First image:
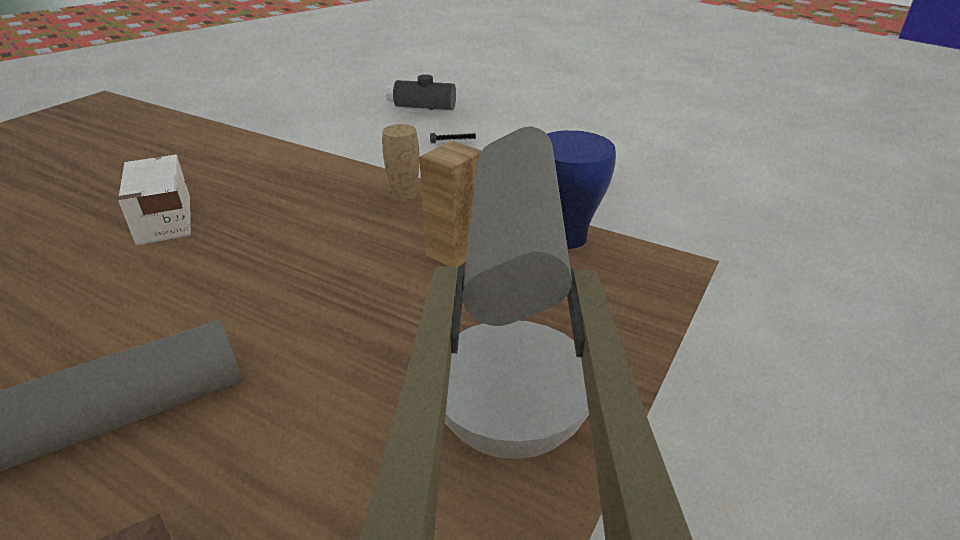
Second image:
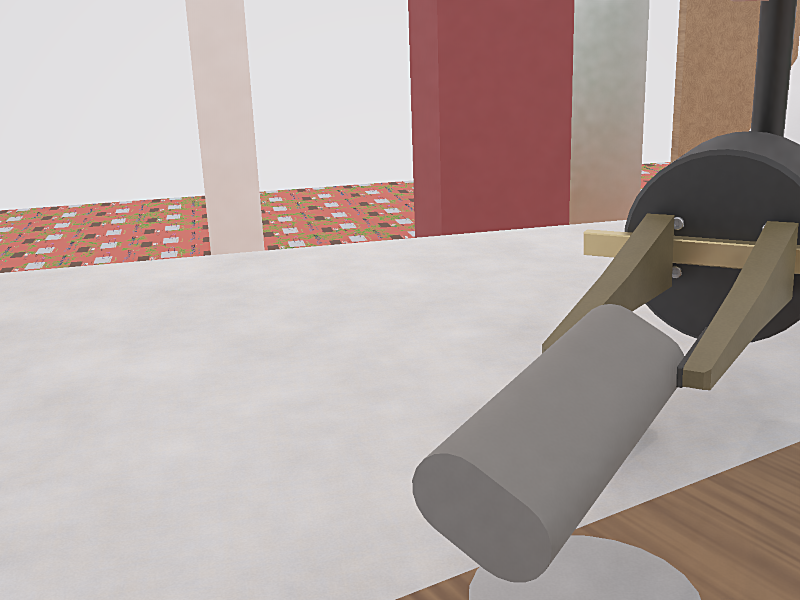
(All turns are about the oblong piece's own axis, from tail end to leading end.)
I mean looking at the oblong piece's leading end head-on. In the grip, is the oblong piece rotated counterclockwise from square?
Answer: No

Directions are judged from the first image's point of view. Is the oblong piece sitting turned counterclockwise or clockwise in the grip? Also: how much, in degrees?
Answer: Counterclockwise, 29.4°
